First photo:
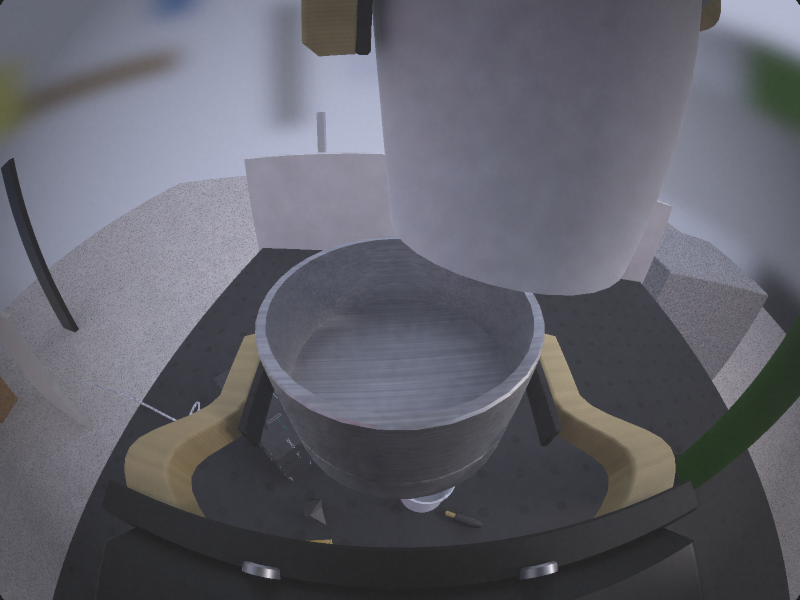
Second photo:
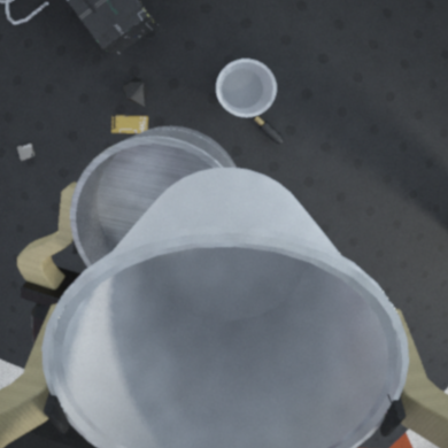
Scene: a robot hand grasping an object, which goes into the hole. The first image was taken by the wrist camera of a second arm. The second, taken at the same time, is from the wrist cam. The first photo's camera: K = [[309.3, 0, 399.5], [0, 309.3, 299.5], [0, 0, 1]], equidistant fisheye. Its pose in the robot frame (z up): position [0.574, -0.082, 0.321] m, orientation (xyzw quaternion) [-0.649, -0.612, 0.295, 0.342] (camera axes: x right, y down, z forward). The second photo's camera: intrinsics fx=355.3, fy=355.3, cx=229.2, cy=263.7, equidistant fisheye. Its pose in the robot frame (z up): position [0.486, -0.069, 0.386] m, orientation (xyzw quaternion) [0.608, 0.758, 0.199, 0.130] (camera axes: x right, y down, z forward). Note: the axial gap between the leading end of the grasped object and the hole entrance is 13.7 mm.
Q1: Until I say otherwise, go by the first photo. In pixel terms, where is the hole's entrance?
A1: [399, 297]
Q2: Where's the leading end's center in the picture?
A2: [512, 221]
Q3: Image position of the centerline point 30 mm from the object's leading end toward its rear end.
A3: [533, 58]
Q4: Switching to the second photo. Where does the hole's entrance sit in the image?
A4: [154, 228]
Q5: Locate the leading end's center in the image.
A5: [226, 252]
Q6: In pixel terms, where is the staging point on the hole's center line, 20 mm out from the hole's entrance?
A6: [139, 258]
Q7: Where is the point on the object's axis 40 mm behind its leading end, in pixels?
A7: [225, 362]
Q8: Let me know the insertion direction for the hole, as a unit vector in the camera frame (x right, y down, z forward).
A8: [0.00, -0.46, 0.89]
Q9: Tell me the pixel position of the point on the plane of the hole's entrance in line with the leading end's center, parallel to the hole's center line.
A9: [227, 232]
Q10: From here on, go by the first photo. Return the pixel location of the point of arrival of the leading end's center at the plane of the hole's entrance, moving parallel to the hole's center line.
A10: [500, 282]
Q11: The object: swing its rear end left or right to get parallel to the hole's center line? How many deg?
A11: left, 1°
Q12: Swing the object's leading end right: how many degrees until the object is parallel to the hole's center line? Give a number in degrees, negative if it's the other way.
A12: +1
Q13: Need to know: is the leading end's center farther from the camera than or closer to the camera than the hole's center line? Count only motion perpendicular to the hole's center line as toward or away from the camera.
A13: farther
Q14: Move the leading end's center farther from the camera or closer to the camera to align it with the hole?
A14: closer
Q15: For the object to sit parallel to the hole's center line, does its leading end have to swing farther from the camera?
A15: no
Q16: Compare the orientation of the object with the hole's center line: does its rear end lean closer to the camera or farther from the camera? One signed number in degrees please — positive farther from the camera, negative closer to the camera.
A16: -2
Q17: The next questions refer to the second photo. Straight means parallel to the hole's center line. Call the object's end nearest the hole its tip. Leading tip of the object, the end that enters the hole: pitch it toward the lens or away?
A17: Away
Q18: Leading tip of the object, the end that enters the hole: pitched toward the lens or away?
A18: Toward the lens
